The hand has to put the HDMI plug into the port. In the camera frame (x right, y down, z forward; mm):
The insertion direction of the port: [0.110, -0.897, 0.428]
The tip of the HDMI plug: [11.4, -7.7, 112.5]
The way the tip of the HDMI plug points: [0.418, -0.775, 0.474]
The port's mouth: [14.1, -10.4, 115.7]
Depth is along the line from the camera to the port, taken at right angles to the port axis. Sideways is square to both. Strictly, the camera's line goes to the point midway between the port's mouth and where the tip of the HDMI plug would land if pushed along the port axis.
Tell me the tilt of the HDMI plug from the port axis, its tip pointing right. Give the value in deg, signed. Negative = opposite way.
18
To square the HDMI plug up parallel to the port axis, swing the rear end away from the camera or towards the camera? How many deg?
7° away
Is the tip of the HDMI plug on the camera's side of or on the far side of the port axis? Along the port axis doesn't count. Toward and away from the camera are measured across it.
Camera's side
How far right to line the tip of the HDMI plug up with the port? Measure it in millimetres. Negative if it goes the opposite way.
2
